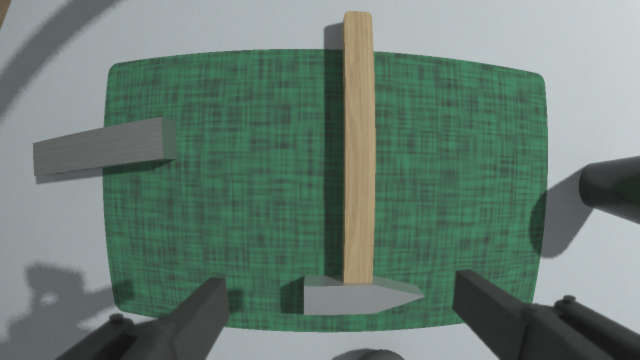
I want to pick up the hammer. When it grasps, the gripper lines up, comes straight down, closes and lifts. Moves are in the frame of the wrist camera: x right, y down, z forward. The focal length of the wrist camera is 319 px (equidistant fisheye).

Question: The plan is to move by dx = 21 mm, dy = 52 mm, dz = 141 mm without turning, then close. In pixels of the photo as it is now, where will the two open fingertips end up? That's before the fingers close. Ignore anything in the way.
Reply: (299, 297) and (407, 292)

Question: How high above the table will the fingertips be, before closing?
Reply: 11 mm

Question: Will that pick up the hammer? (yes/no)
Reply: no
